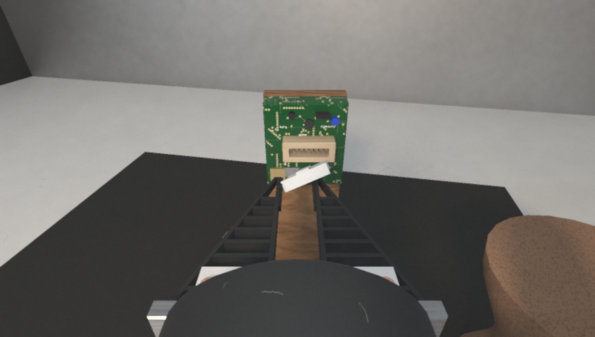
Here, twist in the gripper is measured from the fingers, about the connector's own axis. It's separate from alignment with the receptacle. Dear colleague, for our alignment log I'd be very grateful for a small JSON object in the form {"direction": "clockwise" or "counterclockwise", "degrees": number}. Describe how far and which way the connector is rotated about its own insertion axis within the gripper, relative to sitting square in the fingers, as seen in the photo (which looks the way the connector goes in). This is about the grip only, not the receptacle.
{"direction": "counterclockwise", "degrees": 24}
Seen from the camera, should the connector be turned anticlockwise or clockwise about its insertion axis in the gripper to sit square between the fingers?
Clockwise
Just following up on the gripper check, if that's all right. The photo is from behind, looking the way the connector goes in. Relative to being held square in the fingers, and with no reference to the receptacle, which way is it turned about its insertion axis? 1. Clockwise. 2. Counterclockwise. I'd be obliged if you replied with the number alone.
2
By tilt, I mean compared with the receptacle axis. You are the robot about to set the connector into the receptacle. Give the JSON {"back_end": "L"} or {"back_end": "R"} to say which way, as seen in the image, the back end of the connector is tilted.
{"back_end": "L"}
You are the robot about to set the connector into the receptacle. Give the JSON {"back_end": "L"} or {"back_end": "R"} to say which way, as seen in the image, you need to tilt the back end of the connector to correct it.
{"back_end": "R"}
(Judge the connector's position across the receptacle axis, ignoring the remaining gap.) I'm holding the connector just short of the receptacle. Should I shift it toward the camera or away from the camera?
I should shift it toward the camera.
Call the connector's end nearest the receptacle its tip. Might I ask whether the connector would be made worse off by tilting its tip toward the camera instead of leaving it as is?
No
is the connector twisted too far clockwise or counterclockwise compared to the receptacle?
counterclockwise
